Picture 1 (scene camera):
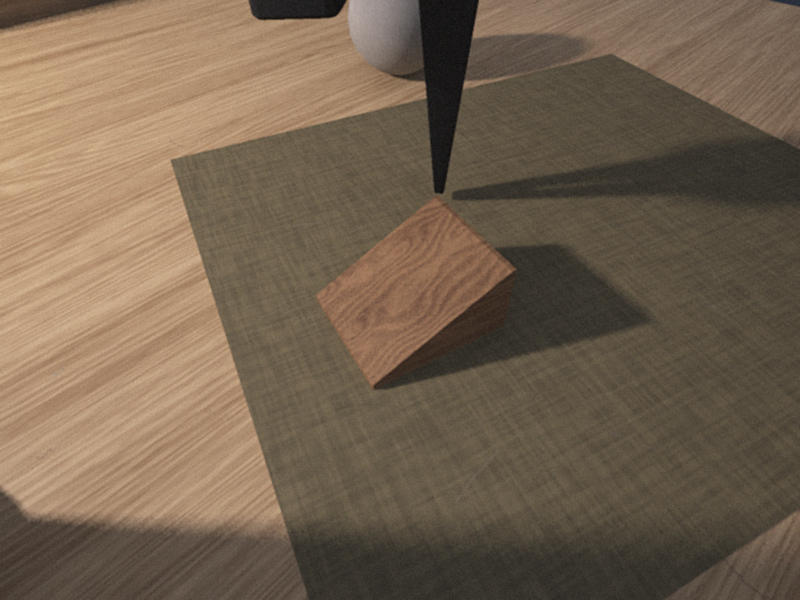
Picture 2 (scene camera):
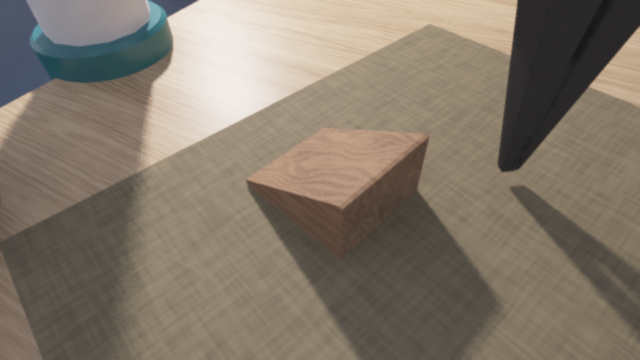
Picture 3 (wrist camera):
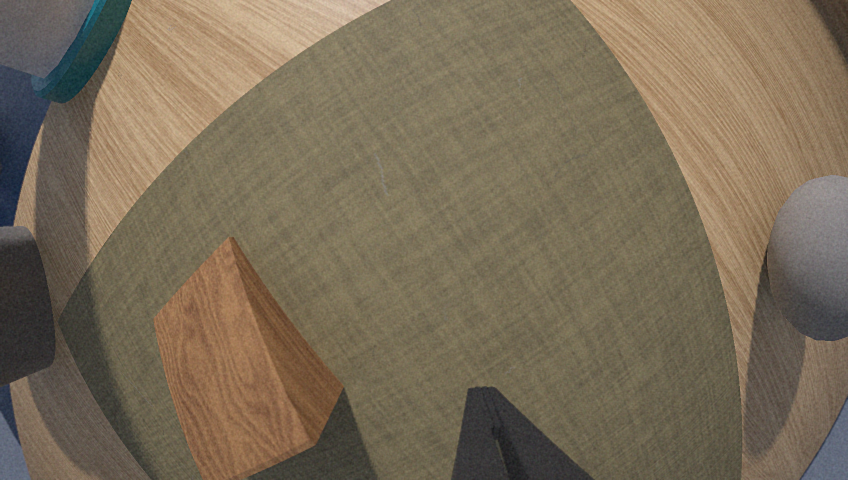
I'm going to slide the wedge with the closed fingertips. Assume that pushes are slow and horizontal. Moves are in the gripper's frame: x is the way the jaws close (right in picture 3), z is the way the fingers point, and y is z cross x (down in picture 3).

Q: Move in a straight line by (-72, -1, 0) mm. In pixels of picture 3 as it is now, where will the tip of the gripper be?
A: (262, 379)

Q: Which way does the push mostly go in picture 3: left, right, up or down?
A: left

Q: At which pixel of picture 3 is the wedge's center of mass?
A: (236, 384)

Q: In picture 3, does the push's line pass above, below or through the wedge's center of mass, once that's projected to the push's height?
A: Through it

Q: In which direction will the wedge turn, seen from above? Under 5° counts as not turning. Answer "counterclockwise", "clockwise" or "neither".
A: neither
